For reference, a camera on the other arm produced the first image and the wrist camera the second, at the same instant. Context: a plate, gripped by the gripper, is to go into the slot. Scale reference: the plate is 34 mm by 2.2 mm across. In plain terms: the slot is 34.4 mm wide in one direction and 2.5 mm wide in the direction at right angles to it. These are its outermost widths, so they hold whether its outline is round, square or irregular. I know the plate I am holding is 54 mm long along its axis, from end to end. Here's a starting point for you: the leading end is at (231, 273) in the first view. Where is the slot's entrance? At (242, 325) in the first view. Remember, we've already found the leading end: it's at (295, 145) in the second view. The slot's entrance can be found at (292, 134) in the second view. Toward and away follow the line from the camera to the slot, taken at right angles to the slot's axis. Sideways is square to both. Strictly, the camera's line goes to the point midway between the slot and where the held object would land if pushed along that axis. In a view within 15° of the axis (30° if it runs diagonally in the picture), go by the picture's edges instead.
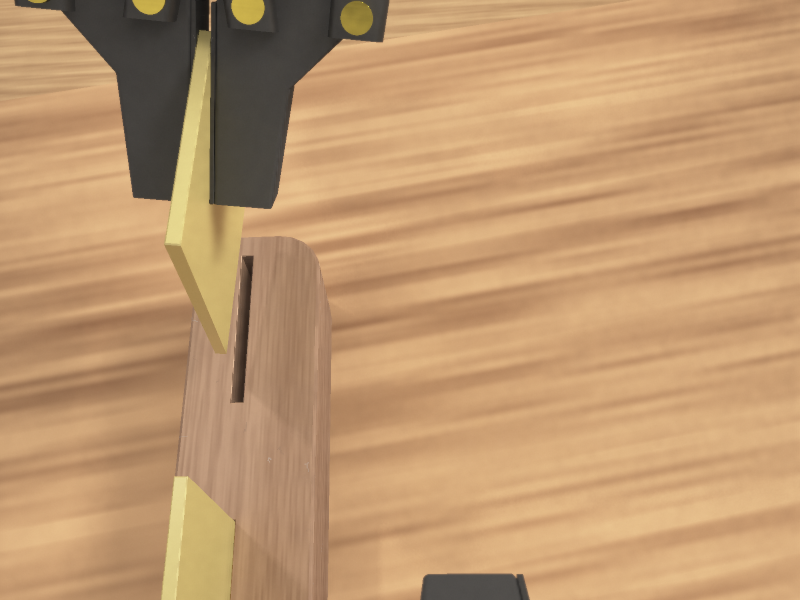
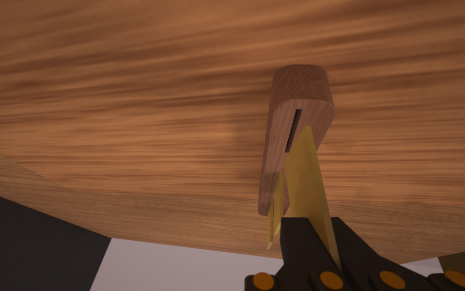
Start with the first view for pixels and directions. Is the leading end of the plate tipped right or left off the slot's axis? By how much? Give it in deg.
Left, 2.7°

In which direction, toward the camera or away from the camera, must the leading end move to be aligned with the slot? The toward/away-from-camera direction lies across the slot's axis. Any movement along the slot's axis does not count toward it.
Toward

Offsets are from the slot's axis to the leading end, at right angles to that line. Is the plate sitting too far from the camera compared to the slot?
Yes

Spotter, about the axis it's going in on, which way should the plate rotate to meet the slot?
Counterclockwise

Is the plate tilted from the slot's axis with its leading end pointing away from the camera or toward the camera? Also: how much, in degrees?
Away, 10.4°

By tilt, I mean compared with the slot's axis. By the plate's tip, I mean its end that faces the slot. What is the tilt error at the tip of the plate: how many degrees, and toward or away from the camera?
10.4° away from the camera
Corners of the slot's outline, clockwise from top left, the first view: (242, 255), (253, 255), (243, 402), (230, 402)
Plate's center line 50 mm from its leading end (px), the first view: (194, 146)
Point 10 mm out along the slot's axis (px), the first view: (232, 304)
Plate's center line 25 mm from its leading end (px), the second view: (304, 203)
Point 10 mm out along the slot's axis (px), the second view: (292, 150)
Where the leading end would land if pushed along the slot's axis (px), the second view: (293, 125)
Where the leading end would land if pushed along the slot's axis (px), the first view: (243, 299)

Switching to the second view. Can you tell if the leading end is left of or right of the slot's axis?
Right

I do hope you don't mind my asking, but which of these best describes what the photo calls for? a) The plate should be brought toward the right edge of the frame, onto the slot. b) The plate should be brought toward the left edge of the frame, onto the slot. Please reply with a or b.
b
